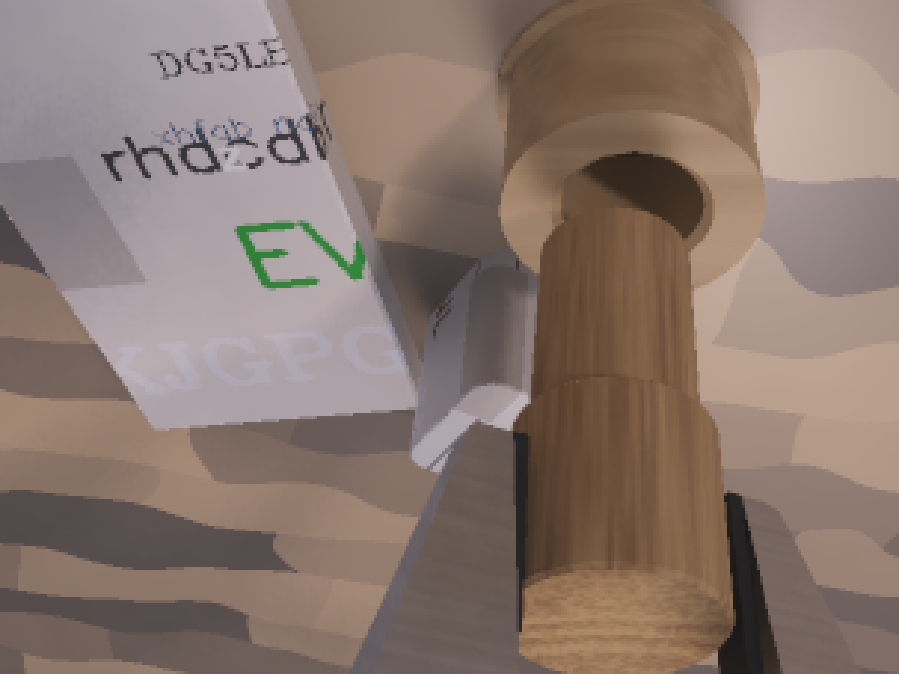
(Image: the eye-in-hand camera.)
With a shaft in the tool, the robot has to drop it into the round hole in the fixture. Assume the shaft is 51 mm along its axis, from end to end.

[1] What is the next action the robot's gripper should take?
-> Shift the shaft 2.5 mm right and 1.6 mm to the far side. Then slide it straight in.
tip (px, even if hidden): [615, 251]
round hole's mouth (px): [632, 214]
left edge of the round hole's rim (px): [560, 216]
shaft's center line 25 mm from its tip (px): [614, 407]
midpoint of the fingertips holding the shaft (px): [620, 473]
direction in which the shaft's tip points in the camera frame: [0.02, -0.67, 0.74]
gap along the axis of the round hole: 8.5 mm
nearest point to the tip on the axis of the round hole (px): [634, 258]
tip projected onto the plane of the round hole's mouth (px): [613, 206]
